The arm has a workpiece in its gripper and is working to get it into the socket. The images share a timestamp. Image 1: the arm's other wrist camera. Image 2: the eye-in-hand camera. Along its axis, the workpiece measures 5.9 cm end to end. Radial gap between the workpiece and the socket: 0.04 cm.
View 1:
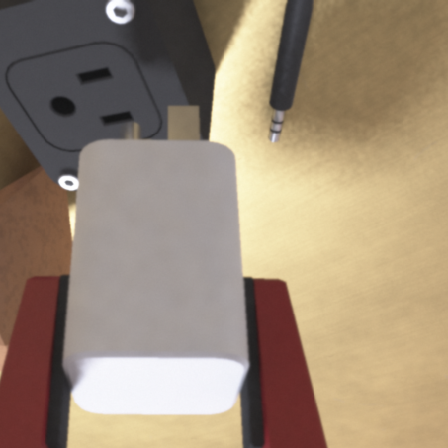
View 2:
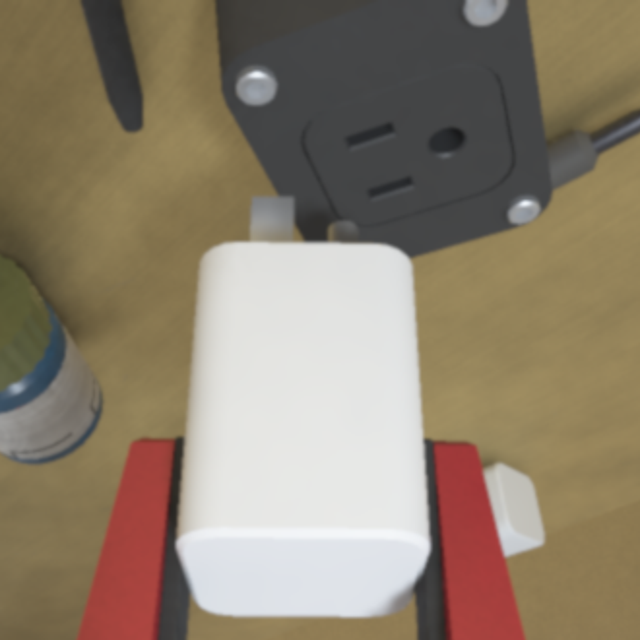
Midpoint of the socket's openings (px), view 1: x=85, y=102
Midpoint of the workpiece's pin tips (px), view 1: x=158, y=128
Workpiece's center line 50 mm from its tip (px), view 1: x=156, y=340
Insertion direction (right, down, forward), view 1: [0.10, -0.85, 0.51]
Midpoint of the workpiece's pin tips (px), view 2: x=306, y=228
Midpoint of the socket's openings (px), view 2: x=411, y=154
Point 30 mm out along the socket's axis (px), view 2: x=440, y=309
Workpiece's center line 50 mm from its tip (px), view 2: x=303, y=515
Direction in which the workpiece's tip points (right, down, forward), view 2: [0.00, -0.89, 0.46]
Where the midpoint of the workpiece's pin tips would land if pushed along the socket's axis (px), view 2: x=300, y=179
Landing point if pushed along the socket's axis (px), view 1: x=163, y=95
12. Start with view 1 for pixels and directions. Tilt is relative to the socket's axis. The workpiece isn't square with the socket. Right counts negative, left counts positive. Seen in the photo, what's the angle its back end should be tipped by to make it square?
6°
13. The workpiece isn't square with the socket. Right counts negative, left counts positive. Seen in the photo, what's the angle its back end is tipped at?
-6°
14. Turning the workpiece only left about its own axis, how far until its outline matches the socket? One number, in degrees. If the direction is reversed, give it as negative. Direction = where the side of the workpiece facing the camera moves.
20
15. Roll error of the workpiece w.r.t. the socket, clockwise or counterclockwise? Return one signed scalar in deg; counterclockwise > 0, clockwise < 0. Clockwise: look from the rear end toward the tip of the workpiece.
-20
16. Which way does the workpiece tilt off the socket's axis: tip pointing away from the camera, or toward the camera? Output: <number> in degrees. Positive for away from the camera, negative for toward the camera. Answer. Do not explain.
-2
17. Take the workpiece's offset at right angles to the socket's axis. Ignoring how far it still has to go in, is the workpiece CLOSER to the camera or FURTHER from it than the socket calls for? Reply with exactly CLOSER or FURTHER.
CLOSER
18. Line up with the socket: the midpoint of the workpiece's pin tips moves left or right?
Left
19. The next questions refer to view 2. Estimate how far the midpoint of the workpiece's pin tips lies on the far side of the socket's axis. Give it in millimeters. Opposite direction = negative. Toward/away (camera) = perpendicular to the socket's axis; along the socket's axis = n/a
1.0
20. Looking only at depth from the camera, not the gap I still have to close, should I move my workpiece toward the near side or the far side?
Toward the near side.
